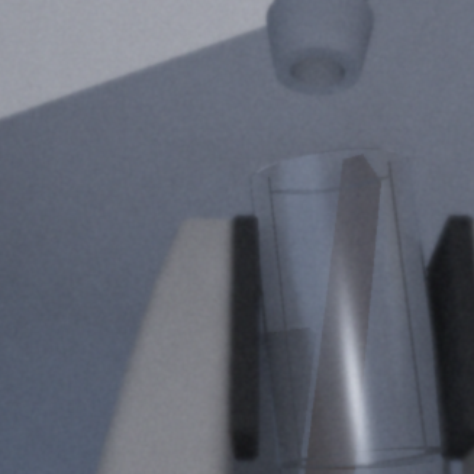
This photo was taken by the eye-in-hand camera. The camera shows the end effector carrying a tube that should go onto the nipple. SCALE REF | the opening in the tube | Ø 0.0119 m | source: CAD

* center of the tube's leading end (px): x=329, y=172
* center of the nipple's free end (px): x=317, y=72
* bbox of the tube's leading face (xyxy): [248, 146, 410, 194]
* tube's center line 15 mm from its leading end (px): x=347, y=326
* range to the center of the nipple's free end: 8.8 cm
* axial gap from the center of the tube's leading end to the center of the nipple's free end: 12.3 mm

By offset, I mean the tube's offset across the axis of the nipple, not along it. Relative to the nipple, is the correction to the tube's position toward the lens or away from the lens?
Away from the lens

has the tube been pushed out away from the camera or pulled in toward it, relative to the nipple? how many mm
pulled in toward the camera, 1.8 mm

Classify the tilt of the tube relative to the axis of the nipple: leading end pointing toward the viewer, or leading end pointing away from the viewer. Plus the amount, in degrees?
11° toward

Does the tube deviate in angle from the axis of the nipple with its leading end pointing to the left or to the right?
left

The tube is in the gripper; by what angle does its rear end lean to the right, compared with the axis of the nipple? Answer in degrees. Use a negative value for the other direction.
9
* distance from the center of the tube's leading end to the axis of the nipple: 2.4 mm
